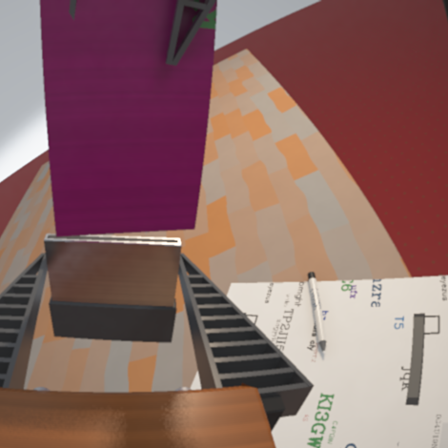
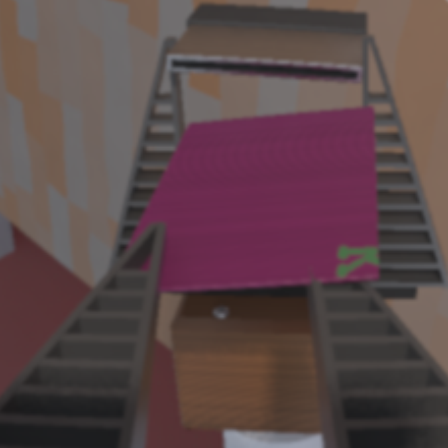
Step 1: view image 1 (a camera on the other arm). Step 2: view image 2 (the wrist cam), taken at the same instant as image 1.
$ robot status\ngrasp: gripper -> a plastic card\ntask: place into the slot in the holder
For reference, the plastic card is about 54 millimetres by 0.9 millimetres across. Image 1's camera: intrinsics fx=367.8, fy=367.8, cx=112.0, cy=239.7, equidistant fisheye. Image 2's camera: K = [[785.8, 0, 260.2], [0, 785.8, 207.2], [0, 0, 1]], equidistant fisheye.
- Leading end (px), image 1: [126, 232]
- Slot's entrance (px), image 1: [112, 238]
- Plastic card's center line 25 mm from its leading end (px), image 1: [128, 172]
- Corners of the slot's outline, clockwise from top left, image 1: [48, 234], [178, 239], [178, 243], [47, 238]
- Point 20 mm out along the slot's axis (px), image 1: [112, 196]
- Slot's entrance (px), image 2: [263, 68]
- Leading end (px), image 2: [280, 115]
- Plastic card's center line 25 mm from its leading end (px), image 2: [271, 151]
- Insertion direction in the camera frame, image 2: [0.12, -0.47, 0.87]
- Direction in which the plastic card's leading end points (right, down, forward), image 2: [0.12, -0.49, 0.87]
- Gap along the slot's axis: 10.0 mm
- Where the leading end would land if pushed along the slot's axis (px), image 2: [283, 103]
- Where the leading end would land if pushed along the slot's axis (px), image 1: [126, 253]

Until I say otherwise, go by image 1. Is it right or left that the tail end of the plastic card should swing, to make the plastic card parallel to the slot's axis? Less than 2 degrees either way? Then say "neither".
neither

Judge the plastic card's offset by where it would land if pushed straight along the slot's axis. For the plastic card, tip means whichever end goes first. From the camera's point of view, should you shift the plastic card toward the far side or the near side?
The far side

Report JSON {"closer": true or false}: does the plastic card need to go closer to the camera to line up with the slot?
{"closer": false}

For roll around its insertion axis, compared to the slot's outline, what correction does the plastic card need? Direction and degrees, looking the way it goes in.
Clockwise 10°

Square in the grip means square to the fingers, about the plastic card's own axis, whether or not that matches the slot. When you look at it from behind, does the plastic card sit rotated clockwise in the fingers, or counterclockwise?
counterclockwise

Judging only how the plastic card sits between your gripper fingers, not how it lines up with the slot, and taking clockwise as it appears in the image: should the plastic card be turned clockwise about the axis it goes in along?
Yes
